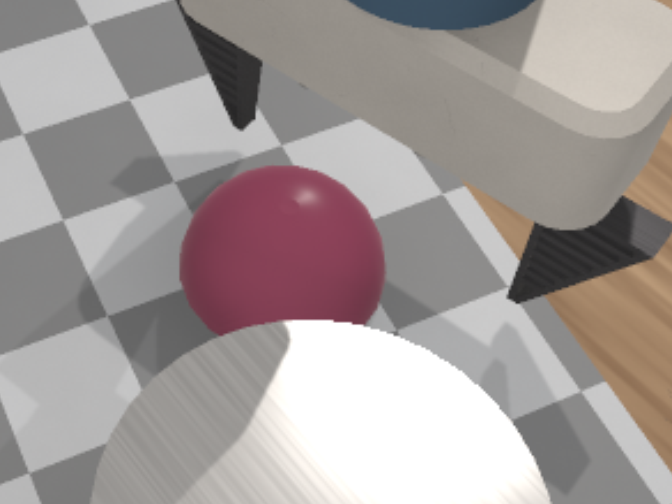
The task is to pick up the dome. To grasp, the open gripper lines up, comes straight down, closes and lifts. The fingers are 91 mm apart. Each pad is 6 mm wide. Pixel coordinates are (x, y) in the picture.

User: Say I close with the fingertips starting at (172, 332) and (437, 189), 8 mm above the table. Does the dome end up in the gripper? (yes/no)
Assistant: yes
